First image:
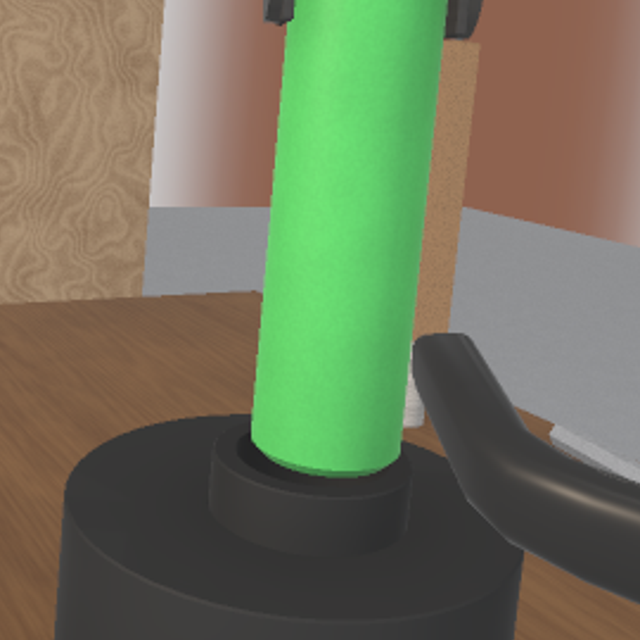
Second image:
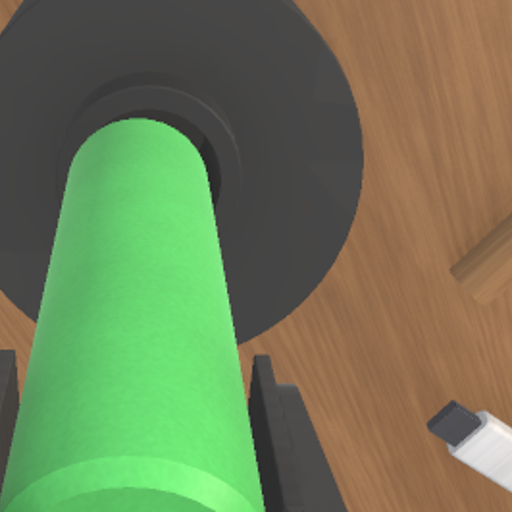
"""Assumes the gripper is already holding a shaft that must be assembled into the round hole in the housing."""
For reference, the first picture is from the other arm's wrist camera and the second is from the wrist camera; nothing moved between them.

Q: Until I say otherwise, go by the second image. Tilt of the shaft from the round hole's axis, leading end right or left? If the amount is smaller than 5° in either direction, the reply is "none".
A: none
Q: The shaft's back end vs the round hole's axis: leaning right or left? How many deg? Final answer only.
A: 0°
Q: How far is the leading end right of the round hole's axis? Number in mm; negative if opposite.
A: -2.2
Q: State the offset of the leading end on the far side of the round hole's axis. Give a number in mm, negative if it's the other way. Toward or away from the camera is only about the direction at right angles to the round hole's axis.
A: 0.5
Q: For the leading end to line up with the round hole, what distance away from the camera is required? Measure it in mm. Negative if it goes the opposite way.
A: -0.5
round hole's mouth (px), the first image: (312, 453)
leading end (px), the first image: (324, 450)
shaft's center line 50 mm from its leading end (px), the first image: (349, 190)
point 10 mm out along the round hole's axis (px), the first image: (317, 402)
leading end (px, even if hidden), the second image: (137, 187)
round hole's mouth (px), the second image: (148, 183)
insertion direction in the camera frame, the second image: [0.01, -0.59, 0.81]
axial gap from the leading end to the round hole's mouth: 0.5 mm
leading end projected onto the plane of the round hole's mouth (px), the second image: (137, 186)
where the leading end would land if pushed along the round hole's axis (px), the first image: (323, 453)
